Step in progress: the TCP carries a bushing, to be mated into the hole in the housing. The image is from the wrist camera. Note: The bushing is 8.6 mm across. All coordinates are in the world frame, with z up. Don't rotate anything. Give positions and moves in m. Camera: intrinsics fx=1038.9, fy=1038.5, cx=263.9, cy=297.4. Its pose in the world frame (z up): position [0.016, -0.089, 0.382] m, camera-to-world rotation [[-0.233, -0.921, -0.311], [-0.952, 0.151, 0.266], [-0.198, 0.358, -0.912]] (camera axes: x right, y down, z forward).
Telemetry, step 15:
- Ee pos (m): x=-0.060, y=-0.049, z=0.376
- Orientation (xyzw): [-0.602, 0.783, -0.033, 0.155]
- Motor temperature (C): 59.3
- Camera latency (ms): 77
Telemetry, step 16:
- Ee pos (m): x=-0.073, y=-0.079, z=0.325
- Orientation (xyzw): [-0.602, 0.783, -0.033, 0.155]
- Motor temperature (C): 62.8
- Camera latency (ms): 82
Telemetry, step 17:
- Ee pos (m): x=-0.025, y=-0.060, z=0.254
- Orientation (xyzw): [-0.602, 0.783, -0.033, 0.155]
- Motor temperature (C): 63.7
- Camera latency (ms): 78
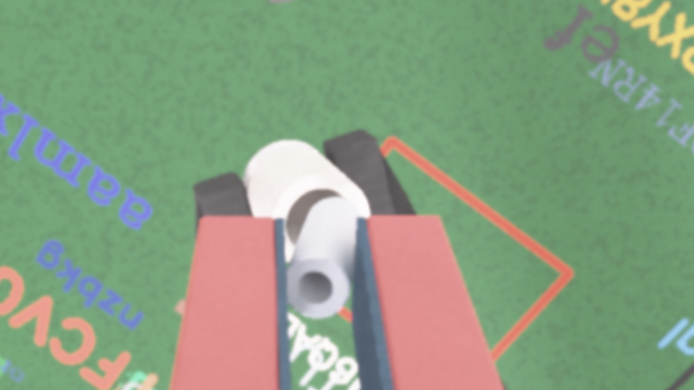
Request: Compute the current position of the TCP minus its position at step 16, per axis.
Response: x=0.048, y=0.019, z=-0.071
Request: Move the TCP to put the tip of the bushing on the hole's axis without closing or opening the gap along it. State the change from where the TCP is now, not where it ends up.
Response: x=-0.002, y=0.001, z=0.000
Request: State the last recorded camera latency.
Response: 78 ms
